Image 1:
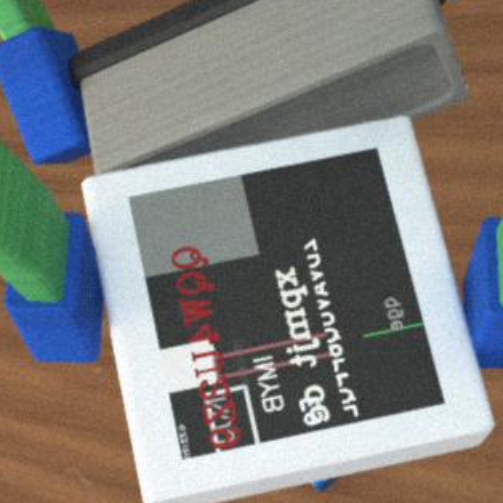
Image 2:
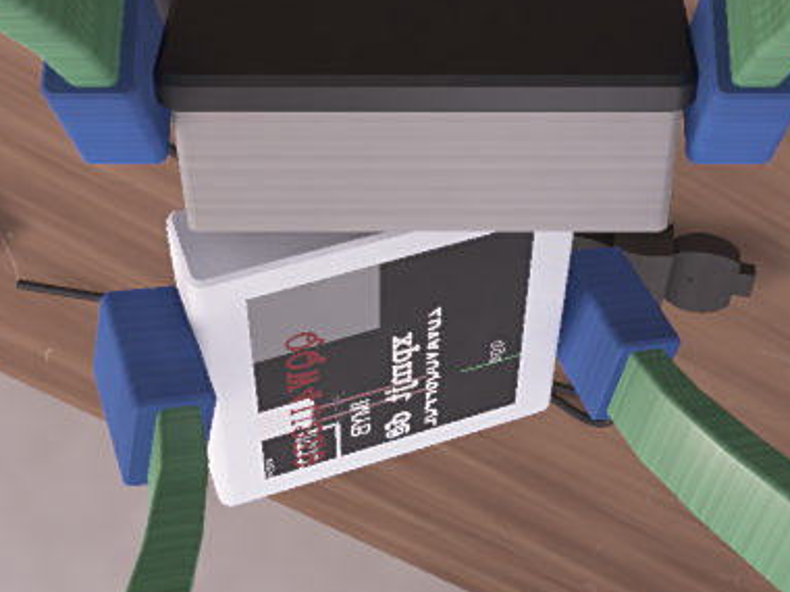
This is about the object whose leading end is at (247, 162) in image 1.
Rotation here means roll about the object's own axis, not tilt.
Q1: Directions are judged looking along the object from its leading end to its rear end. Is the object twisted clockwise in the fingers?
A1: No
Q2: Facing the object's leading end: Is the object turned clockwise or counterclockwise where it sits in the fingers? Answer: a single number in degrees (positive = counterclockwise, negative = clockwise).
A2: 2
